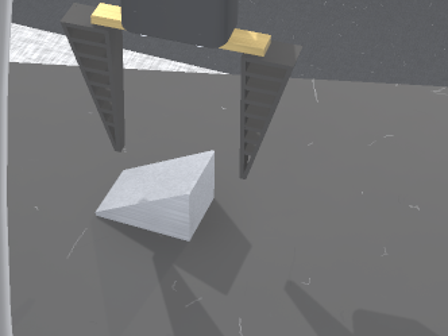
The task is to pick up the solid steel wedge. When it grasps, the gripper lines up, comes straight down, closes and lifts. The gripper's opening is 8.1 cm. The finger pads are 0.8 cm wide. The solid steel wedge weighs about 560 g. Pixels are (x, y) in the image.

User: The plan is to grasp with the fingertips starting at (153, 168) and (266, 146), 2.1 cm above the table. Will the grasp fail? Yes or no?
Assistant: Yes
